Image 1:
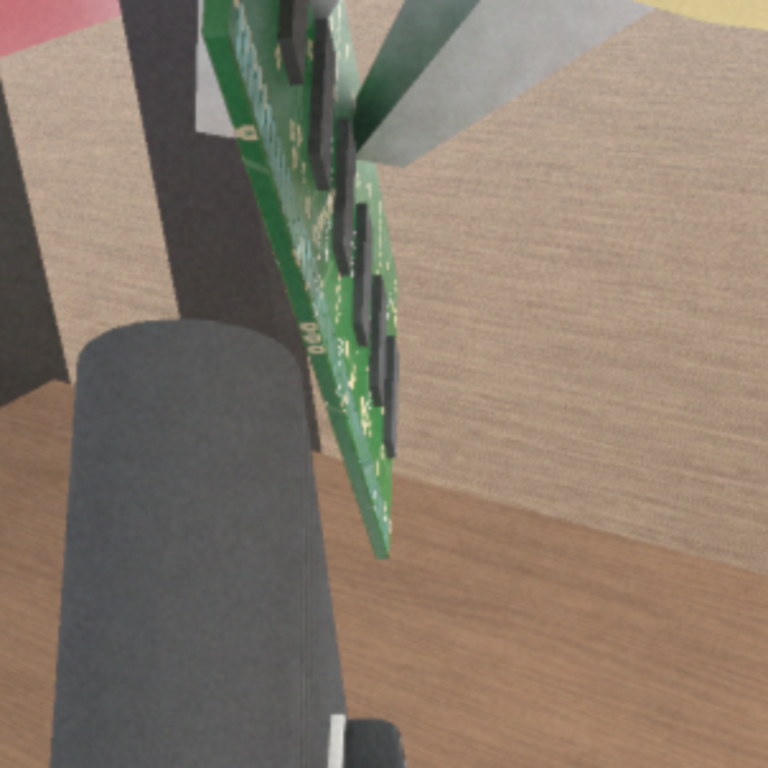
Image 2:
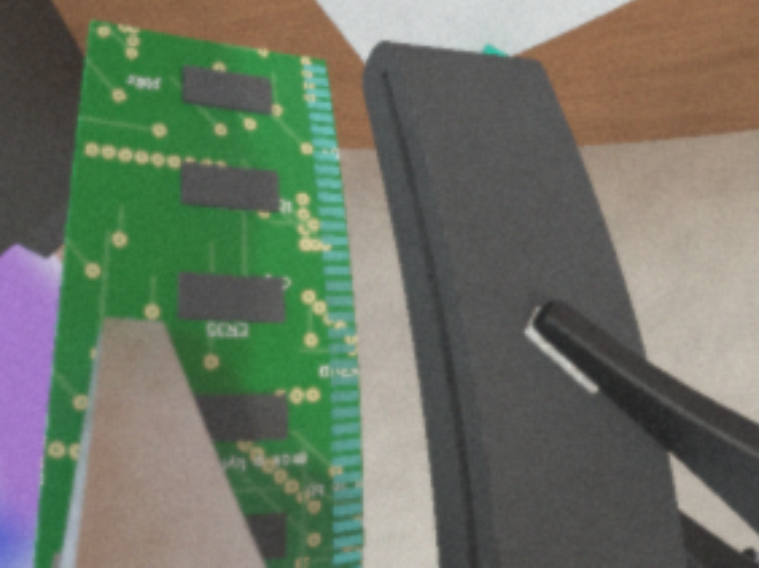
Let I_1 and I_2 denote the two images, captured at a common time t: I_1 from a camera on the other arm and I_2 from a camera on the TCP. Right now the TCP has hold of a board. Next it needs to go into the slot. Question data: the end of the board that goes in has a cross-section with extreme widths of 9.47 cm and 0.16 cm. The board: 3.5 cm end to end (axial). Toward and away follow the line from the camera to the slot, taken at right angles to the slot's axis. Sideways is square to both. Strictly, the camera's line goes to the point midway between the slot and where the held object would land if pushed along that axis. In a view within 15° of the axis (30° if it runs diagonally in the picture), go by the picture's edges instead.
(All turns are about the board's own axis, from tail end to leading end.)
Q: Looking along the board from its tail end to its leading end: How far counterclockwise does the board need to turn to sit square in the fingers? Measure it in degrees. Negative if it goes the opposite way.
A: 26
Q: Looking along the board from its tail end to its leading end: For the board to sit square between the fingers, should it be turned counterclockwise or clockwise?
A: Counterclockwise
